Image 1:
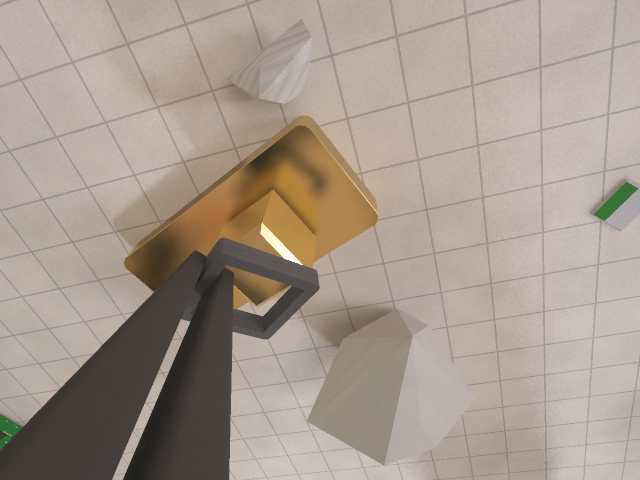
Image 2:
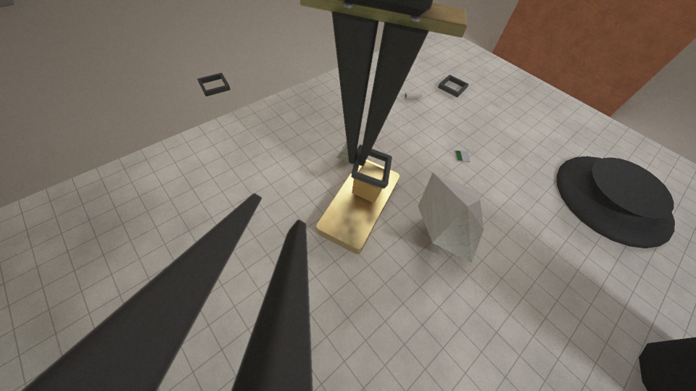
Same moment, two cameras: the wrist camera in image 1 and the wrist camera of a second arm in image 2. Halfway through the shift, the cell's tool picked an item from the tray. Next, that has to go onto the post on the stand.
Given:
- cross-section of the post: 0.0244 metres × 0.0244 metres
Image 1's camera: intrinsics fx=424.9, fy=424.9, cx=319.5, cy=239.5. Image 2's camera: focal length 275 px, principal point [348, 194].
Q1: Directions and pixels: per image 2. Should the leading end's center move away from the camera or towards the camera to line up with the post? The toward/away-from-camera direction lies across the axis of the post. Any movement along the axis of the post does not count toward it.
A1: away
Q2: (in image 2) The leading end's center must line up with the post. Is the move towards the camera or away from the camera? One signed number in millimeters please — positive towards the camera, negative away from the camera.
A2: -0.9
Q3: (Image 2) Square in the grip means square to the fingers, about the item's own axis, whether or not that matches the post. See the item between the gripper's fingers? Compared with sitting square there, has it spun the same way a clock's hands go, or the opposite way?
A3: It has spun the opposite way to a clock's hands, by 3°.
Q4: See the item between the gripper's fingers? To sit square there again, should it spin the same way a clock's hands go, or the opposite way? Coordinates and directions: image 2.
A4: It should spin the same way as a clock's hands, by 3°.
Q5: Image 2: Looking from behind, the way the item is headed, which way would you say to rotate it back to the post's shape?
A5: Clockwise.
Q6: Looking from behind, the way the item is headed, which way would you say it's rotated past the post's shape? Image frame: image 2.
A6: Counterclockwise.
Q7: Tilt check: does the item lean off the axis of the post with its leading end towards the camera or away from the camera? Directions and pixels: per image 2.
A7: away
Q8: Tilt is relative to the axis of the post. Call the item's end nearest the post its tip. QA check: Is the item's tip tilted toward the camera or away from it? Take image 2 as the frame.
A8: The tip is tilted 5° away from the camera.
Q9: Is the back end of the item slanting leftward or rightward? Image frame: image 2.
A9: It slants rightward.
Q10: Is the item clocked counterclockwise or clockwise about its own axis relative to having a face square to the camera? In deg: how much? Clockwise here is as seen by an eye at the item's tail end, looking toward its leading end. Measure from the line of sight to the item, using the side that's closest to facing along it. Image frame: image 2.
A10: 24° counterclockwise
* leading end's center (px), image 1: [246, 285]
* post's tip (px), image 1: [258, 271]
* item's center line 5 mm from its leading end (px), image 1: [246, 298]
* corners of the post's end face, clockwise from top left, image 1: [213, 265], [260, 233], [302, 277], [256, 305]
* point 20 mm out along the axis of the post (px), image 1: [245, 314]
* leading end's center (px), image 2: [370, 168]
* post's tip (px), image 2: [371, 173]
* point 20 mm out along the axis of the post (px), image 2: [375, 158]
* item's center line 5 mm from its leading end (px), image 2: [372, 165]
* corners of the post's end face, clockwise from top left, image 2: [366, 161], [386, 170], [377, 185], [356, 176]
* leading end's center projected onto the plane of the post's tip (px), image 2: [369, 173]
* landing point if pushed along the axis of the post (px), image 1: [251, 270]
